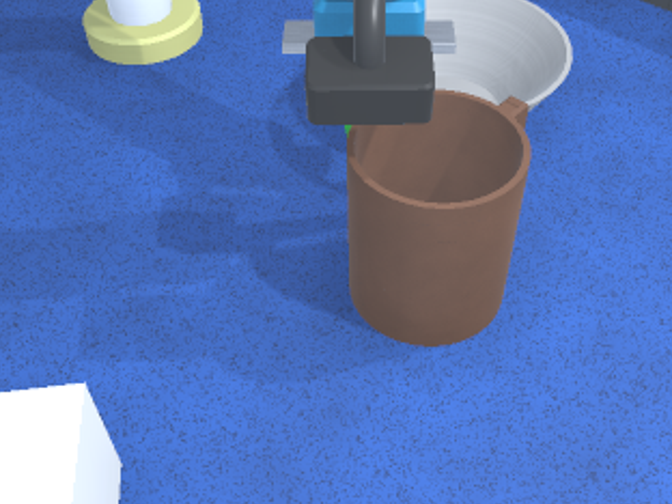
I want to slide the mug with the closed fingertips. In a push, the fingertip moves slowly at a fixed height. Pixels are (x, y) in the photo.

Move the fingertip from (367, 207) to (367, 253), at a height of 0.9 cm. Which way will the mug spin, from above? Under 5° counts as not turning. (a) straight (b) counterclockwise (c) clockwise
b
